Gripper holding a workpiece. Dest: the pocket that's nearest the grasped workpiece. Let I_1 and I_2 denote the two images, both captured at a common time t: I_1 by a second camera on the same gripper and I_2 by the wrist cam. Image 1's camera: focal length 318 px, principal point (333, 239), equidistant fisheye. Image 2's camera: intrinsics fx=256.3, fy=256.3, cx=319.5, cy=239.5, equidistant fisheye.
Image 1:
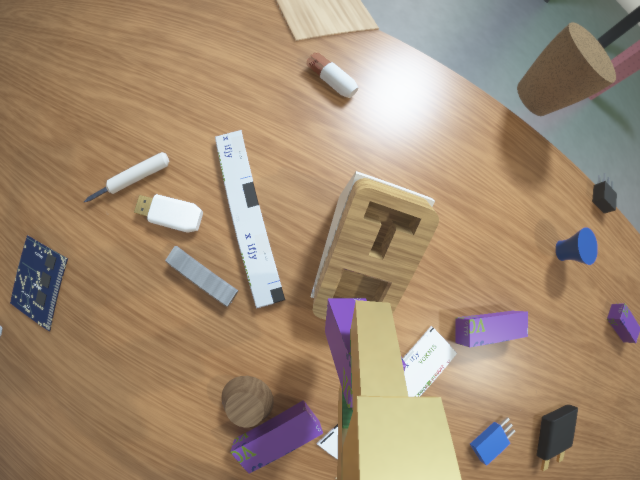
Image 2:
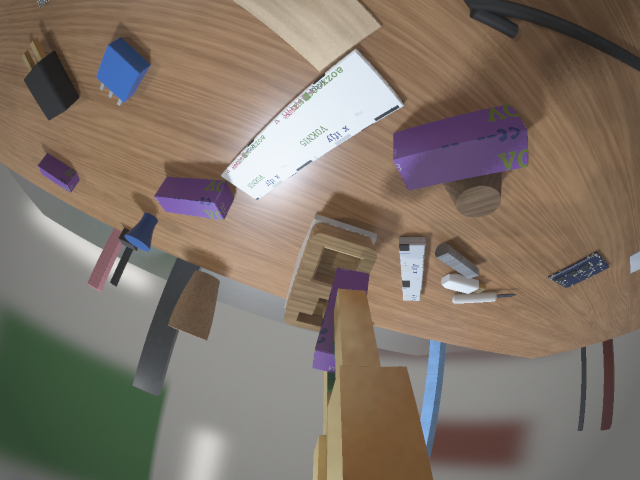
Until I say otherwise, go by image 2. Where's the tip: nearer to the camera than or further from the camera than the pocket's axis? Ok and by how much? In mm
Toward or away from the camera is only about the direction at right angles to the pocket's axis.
0.4 mm nearer
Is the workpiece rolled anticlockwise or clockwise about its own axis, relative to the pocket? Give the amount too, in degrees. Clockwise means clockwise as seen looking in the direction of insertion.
12° anticlockwise
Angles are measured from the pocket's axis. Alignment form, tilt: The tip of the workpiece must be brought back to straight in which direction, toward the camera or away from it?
The tip must be brought back 8° away from the camera.
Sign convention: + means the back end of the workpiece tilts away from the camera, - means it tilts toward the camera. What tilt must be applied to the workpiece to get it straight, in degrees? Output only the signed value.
-8
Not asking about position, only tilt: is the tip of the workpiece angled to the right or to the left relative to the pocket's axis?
Right
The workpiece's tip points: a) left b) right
b
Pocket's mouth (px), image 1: (358, 296)
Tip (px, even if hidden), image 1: (344, 314)
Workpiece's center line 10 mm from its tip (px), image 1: (349, 325)
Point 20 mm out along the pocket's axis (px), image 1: (360, 320)
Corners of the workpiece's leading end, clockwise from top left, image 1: (328, 298), (364, 298), (359, 329), (325, 330)
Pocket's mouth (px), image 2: (337, 270)
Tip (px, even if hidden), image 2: (350, 281)
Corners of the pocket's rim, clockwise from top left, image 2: (325, 248), (362, 260), (348, 290), (313, 280)
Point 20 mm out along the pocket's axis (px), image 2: (338, 289)
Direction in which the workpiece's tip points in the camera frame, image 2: [0.22, -0.56, 0.80]
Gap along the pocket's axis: 14.2 mm
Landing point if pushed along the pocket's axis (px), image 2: (348, 268)
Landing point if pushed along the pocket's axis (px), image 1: (344, 298)
